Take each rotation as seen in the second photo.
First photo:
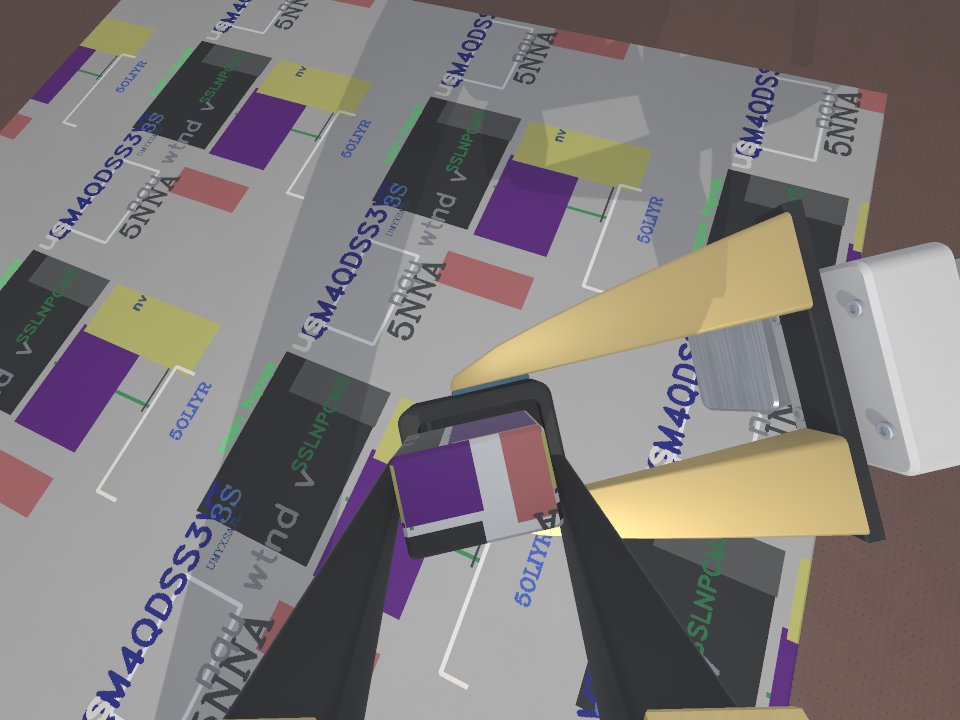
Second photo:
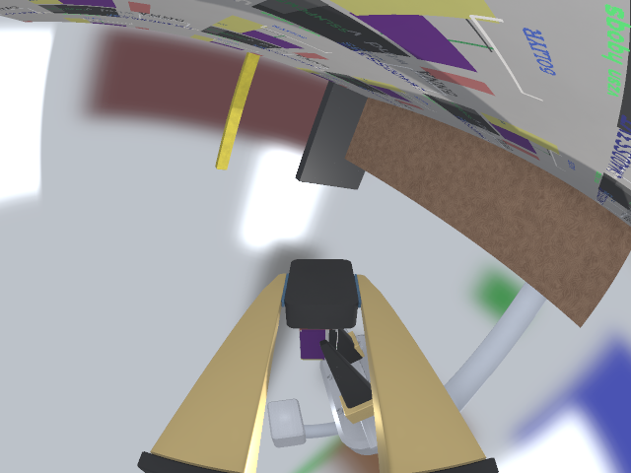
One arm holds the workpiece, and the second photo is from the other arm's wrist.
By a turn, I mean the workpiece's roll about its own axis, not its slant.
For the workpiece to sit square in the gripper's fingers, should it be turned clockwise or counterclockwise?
counterclockwise
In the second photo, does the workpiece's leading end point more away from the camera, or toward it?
toward
